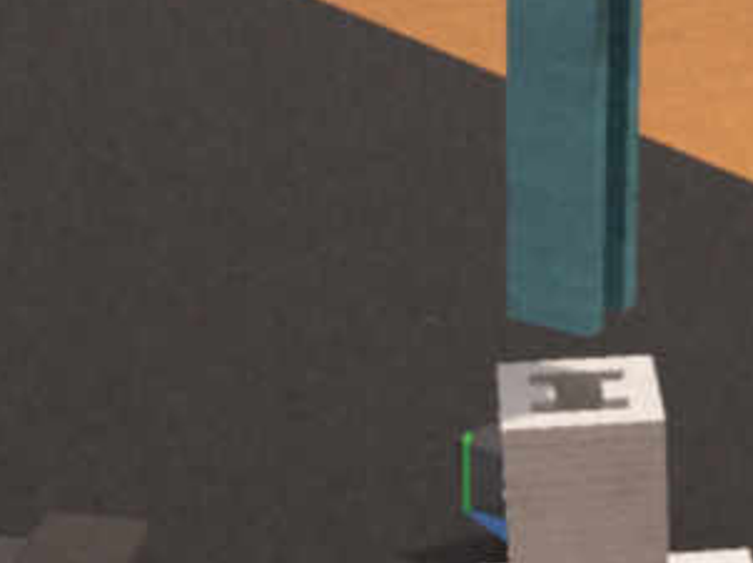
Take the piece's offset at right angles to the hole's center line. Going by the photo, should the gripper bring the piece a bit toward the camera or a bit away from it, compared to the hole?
A bit toward the camera, 4 mm.

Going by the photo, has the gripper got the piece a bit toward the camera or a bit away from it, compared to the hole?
A bit away from the camera, 4 mm.

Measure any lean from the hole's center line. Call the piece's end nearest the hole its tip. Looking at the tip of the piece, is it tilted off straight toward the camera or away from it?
Away

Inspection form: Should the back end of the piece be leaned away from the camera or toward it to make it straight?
The back end should be leaned 2.1° away from the camera.

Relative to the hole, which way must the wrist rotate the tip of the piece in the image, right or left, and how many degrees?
Right, 3.0 degrees

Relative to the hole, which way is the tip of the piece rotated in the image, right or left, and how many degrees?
Left, 3.0 degrees

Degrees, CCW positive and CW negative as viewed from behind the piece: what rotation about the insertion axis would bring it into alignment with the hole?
32.0°

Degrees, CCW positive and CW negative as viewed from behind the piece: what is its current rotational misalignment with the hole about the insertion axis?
-32.0°

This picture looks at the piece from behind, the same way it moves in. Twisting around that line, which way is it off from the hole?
Clockwise.
